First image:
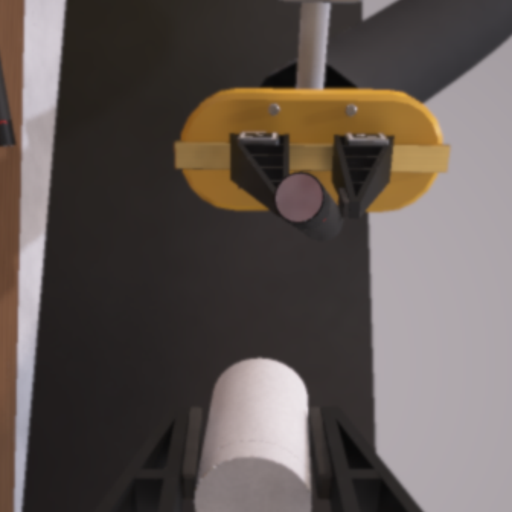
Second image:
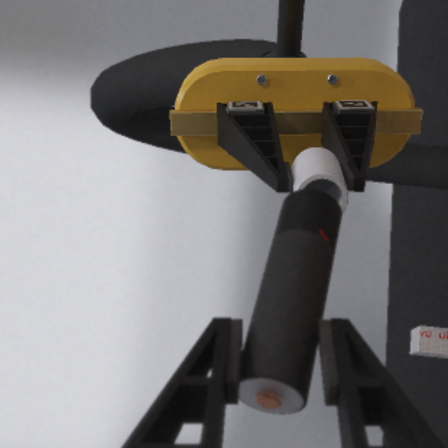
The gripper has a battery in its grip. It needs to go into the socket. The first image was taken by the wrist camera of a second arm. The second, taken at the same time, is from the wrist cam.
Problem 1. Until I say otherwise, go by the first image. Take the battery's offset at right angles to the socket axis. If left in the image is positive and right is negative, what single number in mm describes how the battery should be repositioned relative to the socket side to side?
+8.1 mm

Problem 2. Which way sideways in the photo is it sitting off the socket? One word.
right

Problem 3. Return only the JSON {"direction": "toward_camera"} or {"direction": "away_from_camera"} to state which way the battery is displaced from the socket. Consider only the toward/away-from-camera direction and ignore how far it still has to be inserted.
{"direction": "toward_camera"}

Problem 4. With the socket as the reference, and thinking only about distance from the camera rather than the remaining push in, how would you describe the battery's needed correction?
Further from the camera

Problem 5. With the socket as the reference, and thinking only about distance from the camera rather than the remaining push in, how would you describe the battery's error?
Closer to the camera than the target

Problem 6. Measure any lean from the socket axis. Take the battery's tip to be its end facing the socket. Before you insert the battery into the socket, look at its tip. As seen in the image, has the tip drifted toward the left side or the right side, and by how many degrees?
The left side, 10.9 degrees

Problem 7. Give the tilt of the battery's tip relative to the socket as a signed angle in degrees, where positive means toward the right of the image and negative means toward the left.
-10.9°

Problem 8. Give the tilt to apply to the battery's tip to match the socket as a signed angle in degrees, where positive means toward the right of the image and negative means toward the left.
+10.9°

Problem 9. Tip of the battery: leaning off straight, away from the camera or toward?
Toward
